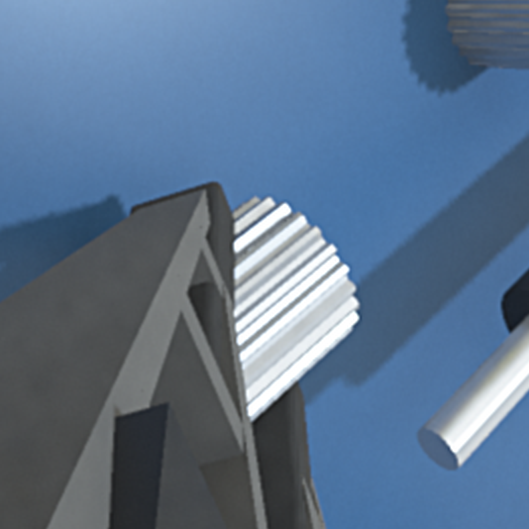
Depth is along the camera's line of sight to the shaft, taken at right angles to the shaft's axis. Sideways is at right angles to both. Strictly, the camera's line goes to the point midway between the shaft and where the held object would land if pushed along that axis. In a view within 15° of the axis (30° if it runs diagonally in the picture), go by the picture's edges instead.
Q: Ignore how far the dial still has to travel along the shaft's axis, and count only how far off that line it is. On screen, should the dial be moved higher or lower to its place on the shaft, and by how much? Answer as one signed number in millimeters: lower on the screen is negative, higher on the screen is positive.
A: -24 mm
